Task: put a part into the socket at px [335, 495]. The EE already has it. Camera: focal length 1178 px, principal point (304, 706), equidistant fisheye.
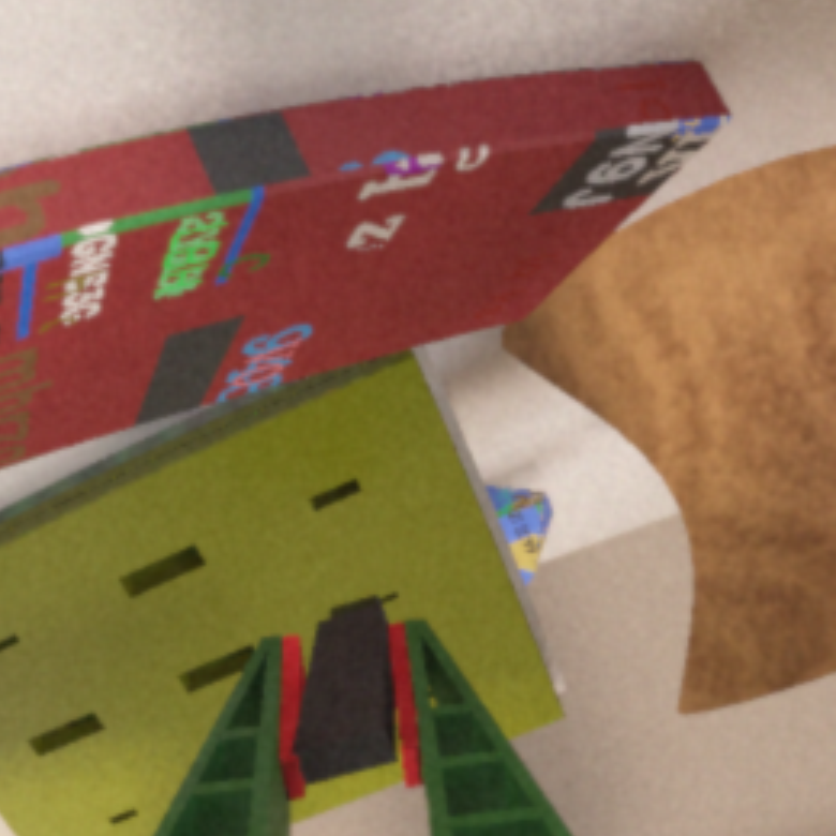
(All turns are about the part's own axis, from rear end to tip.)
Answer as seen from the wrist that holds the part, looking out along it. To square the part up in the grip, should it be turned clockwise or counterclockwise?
Clockwise
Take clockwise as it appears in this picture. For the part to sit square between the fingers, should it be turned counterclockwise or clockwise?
Clockwise
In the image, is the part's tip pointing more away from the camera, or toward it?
Away
